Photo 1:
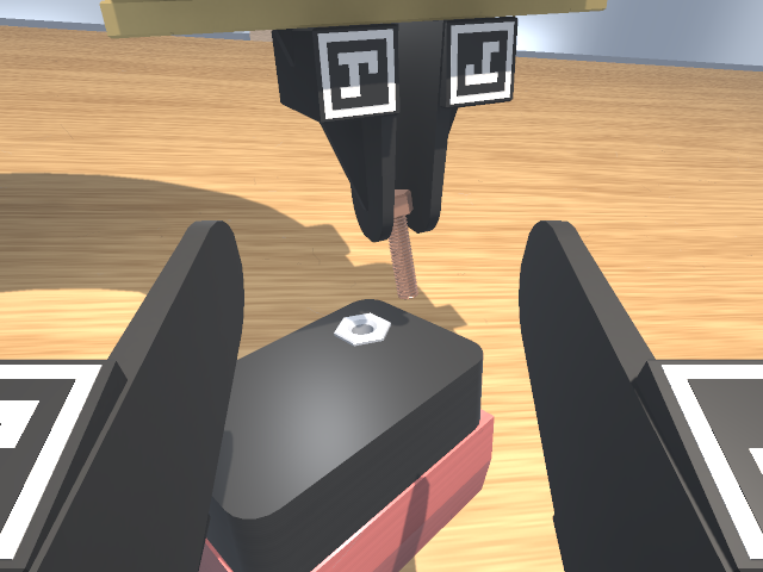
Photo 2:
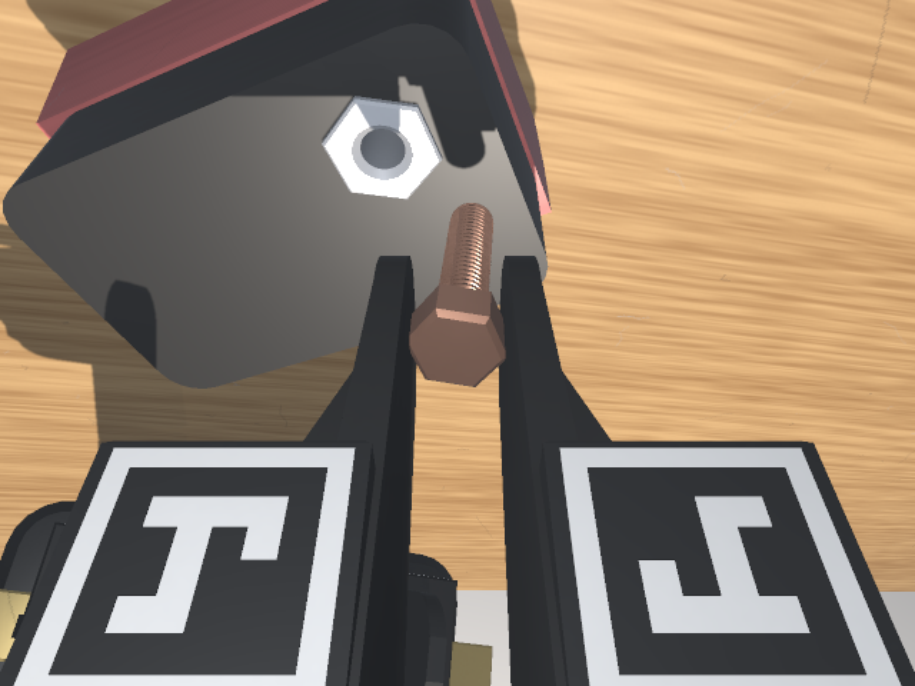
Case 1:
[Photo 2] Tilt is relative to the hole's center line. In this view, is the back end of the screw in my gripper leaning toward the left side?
Yes
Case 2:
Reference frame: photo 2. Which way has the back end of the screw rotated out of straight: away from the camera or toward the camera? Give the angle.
Toward the camera, 8°
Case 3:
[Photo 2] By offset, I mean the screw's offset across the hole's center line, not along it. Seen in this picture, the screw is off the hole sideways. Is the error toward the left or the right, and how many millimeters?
Toward the right, 12.7 mm
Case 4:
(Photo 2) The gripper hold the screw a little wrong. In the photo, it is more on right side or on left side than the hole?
Right side
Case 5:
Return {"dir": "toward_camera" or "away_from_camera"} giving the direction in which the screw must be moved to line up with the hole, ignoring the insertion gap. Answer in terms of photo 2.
{"dir": "toward_camera"}
